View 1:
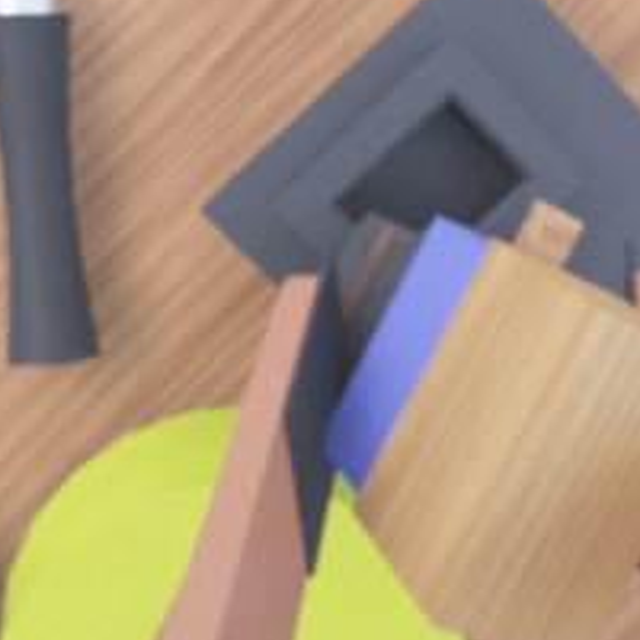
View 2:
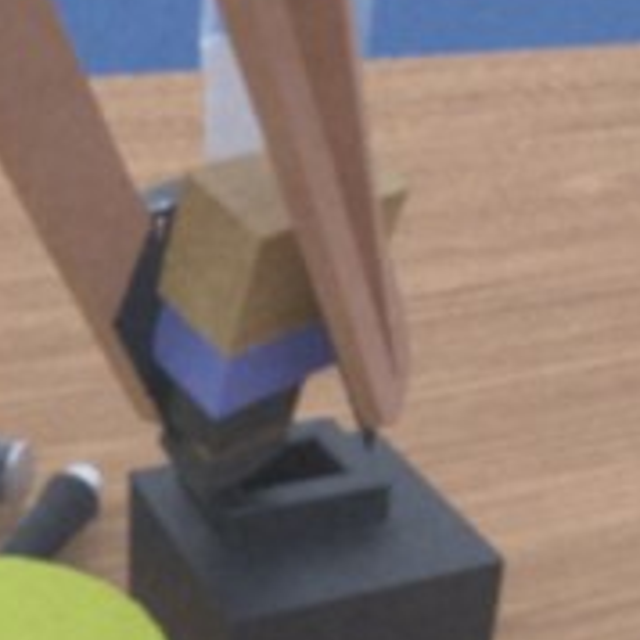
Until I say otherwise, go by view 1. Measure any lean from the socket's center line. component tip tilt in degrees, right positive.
-15
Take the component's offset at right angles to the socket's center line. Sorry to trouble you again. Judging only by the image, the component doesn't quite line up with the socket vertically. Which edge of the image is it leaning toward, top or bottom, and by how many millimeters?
Bottom, 12 mm
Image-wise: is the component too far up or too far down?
Too far down
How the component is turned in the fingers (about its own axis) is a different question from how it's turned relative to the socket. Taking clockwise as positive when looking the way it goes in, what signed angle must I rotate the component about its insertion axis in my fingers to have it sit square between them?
-32°
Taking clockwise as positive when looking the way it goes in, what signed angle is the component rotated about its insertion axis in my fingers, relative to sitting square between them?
32°
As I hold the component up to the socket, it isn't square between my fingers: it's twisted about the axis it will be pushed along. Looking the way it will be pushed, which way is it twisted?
Clockwise
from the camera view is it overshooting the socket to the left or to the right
to the left
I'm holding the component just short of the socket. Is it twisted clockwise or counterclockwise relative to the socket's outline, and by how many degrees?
Counterclockwise, 20 degrees.
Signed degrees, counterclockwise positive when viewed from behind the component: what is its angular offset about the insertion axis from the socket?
+20
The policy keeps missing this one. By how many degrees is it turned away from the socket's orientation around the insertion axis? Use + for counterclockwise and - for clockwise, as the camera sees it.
20°
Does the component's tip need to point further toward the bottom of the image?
Yes
